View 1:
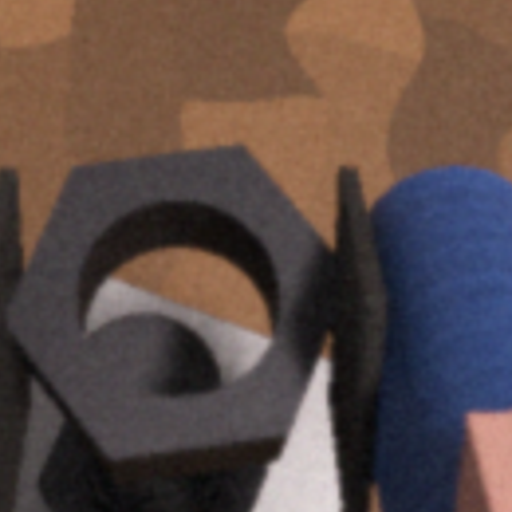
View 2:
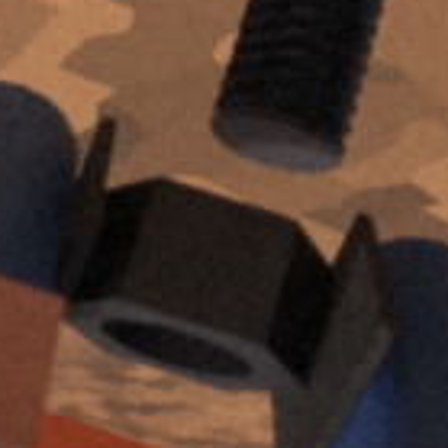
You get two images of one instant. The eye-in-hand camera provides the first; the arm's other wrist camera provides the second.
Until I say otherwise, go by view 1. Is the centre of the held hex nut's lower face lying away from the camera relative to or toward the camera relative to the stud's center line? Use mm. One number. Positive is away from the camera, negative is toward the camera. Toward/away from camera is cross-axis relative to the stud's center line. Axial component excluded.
0.9
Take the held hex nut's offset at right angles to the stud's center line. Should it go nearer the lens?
Yes
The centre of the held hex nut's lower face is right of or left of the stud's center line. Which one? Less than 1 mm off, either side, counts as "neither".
right
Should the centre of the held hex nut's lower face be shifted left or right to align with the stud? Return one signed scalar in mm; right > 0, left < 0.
-2.7
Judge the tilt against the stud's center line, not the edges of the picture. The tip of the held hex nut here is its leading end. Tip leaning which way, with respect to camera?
Away from the camera.
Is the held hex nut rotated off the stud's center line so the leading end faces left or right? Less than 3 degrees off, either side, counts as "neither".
neither
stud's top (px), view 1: [144, 385]
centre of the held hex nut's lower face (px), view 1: [178, 337]
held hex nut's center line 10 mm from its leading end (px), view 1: [178, 297]
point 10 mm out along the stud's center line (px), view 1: [139, 347]
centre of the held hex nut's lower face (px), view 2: [212, 233]
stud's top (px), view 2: [274, 145]
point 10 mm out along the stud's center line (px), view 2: [241, 256]
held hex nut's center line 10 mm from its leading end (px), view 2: [177, 347]
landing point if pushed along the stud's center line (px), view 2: [241, 138]
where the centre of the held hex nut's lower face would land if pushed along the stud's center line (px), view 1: [179, 370]
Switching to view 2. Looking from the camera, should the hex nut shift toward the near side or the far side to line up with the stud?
Near side
